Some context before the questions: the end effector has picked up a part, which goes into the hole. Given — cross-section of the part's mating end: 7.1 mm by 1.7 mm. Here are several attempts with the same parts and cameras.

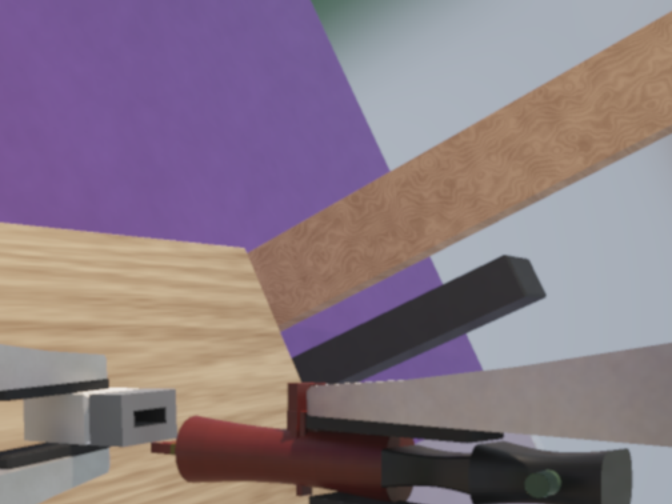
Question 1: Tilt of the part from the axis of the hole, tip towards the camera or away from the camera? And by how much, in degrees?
towards, 3°
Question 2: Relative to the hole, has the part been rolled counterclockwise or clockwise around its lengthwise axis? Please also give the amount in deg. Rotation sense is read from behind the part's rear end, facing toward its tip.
clockwise, 4°
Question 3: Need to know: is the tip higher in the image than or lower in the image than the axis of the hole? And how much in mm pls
lower, 5 mm
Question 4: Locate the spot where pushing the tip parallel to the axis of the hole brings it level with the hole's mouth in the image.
[149, 445]
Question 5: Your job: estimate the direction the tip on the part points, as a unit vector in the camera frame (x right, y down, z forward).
[-0.80, 0.02, 0.61]

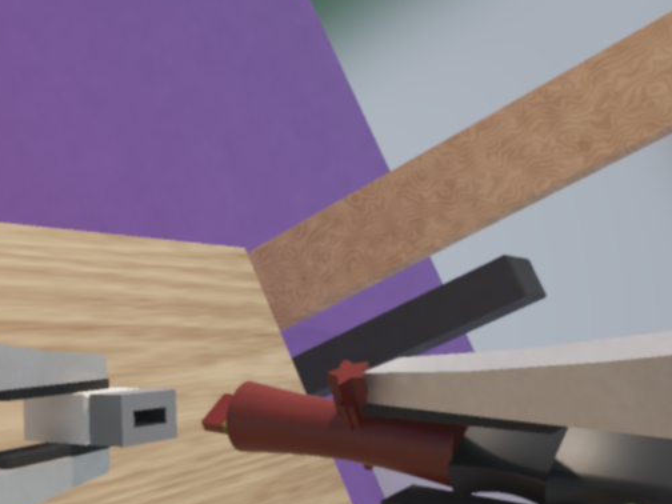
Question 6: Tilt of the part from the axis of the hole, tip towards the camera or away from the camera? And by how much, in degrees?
towards, 1°
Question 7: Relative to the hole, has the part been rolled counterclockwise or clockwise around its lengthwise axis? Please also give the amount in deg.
counterclockwise, 34°
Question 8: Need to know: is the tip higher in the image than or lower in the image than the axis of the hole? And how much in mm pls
higher, 1 mm
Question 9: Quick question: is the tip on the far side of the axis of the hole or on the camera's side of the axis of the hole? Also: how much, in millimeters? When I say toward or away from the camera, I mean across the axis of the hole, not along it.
0 mm
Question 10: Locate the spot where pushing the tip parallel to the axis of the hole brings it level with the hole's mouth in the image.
[148, 409]
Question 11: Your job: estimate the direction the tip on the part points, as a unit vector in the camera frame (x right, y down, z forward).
[-0.77, -0.06, 0.63]

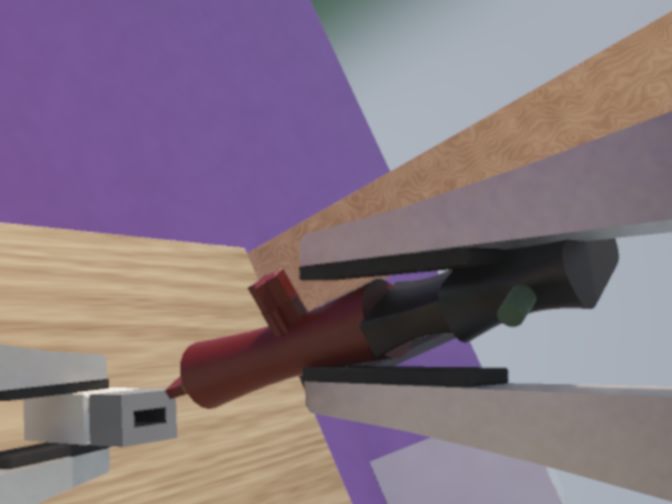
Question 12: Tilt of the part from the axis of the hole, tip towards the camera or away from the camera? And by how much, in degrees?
away, 8°
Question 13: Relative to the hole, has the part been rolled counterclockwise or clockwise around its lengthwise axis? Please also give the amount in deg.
counterclockwise, 28°
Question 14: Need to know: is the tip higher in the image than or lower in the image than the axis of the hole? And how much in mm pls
higher, 5 mm
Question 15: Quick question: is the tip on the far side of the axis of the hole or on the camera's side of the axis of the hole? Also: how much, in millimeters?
0 mm
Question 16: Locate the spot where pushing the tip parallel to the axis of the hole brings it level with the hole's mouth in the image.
[149, 383]
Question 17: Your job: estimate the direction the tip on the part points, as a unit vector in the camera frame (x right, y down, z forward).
[-0.66, 0.26, 0.71]

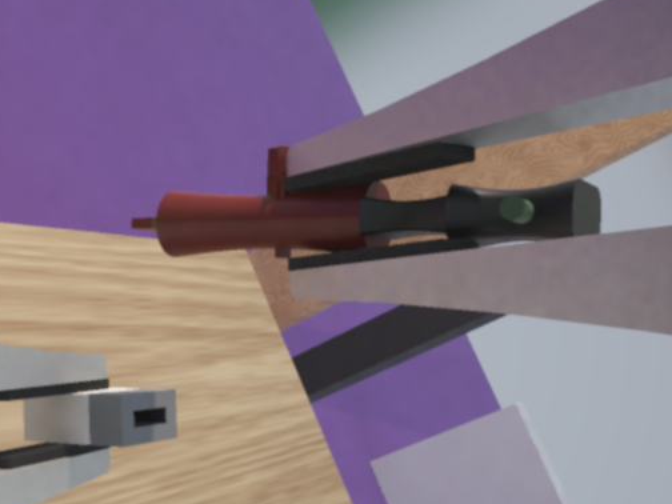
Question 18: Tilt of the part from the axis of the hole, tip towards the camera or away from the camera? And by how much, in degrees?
towards, 4°
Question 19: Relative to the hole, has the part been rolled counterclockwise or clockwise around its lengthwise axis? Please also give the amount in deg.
0°
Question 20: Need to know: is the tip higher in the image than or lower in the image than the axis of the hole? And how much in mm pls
higher, 31 mm
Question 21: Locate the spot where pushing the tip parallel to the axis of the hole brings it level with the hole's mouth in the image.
[141, 225]
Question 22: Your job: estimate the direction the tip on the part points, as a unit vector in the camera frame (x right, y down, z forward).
[-0.82, -0.04, 0.58]

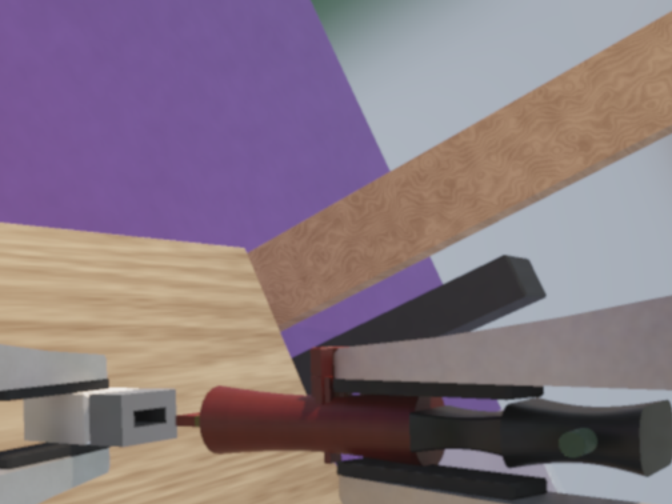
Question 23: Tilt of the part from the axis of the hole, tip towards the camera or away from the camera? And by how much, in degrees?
0°
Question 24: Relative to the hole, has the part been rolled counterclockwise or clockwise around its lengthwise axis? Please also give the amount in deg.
0°
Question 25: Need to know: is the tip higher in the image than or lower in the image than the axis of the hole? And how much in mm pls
0 mm
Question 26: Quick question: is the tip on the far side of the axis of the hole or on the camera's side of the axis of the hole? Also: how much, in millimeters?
0 mm
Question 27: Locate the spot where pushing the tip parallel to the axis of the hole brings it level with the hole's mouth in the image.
[150, 417]
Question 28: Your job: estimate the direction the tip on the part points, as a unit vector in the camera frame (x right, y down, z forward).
[-0.77, 0.03, 0.64]

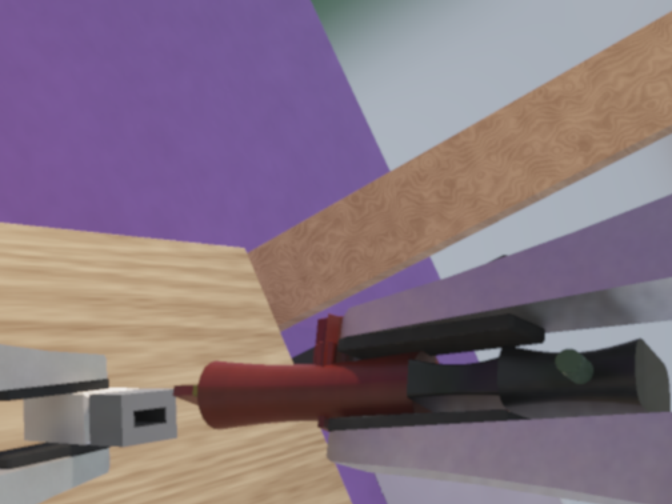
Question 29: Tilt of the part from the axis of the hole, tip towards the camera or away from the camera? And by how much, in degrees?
0°
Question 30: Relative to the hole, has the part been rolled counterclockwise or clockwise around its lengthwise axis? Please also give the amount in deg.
clockwise, 18°
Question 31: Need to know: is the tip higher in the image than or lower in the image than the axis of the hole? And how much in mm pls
higher, 4 mm
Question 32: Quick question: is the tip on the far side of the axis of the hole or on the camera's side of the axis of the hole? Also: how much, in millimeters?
0 mm
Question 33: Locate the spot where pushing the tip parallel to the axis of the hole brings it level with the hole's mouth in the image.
[149, 395]
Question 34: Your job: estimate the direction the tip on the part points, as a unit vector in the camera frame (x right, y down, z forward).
[-0.77, 0.07, 0.63]

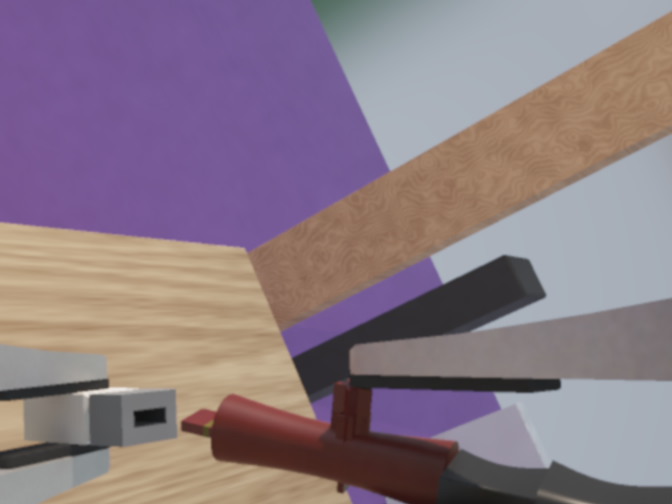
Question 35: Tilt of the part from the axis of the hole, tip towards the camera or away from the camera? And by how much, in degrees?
towards, 12°
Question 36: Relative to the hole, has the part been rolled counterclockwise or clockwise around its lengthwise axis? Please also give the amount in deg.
counterclockwise, 10°
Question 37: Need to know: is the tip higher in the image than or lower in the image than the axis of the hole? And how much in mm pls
0 mm
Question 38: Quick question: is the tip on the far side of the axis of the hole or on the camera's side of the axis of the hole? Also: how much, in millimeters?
0 mm
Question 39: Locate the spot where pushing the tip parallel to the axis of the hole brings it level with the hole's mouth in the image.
[150, 417]
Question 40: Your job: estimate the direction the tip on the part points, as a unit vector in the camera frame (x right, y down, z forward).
[-0.87, -0.16, 0.48]

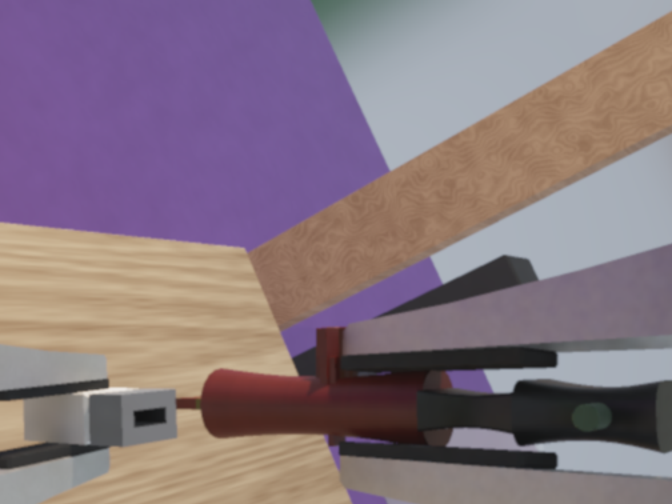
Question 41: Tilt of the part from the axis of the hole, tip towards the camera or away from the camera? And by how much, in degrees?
0°
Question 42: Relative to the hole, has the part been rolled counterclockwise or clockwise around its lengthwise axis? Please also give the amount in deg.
clockwise, 2°
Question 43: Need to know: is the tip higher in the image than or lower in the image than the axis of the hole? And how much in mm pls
higher, 2 mm
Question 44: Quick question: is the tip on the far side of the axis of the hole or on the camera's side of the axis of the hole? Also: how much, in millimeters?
camera's side, 3 mm
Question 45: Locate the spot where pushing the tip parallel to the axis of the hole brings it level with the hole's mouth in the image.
[139, 401]
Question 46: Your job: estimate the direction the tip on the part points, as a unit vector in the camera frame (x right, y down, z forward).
[-0.77, 0.03, 0.64]
